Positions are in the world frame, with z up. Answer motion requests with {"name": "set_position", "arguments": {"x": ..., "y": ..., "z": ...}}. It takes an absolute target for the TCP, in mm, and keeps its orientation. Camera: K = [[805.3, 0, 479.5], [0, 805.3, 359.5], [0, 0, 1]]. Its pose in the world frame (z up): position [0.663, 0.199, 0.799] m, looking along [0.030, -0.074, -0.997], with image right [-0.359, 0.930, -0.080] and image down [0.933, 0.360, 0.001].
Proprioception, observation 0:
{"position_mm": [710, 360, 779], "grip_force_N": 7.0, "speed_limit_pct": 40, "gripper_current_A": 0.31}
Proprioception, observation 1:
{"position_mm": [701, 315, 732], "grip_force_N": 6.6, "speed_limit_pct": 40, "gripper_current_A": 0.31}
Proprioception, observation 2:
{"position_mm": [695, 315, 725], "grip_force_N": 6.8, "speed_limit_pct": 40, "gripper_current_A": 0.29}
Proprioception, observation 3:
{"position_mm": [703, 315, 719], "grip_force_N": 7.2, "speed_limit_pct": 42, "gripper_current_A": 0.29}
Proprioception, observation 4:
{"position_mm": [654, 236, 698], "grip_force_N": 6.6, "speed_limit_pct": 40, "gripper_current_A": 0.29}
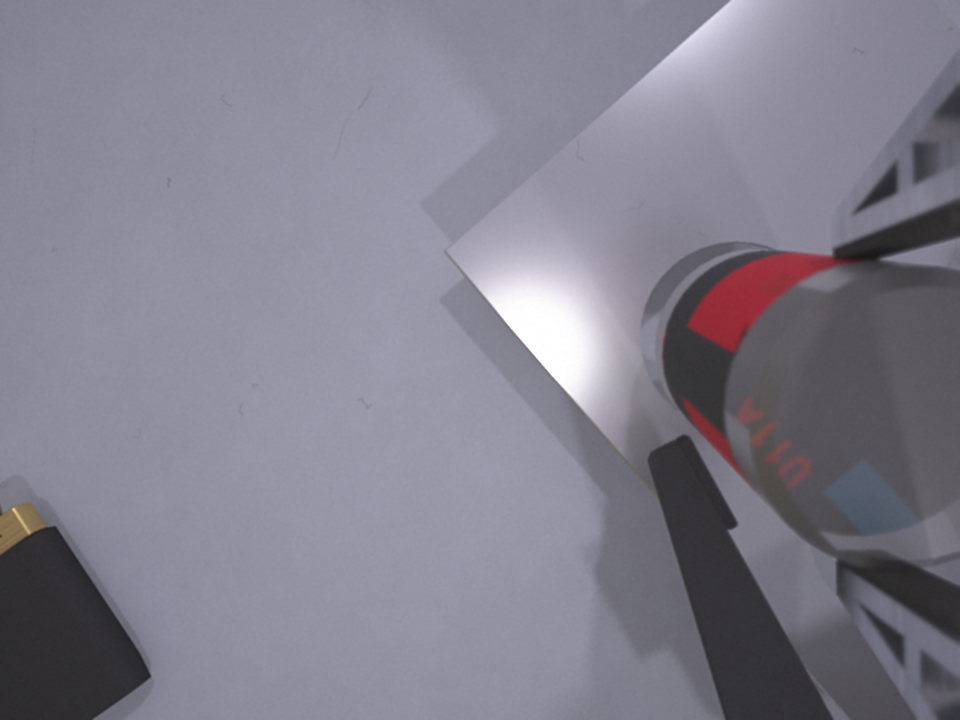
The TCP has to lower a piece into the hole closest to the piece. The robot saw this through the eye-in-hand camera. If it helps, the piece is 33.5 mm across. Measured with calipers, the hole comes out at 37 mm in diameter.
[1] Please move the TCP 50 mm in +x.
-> {"name": "set_position", "arguments": {"x": 704, "y": 236, "z": 698}}
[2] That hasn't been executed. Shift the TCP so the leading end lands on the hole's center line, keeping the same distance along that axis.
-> {"name": "set_position", "arguments": {"x": 652, "y": 237, "z": 698}}
